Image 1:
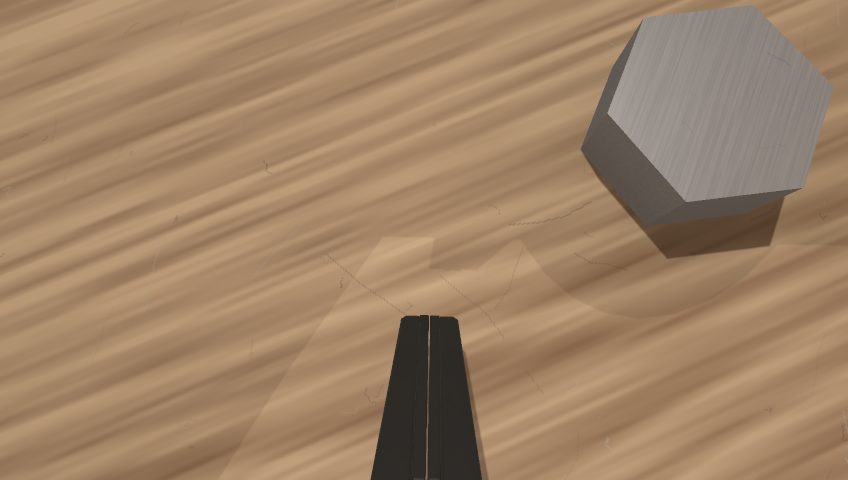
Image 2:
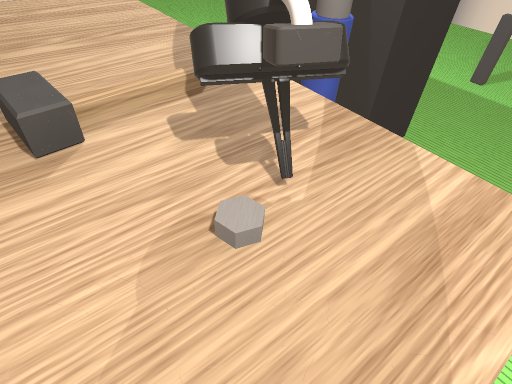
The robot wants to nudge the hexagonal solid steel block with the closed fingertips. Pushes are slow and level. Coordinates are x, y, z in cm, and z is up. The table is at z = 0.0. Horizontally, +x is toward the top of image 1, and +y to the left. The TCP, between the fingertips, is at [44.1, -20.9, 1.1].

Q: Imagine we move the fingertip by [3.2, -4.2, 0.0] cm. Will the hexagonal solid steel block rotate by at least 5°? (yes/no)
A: no

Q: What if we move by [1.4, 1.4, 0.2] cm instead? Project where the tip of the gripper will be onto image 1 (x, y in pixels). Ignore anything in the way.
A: [348, 242]
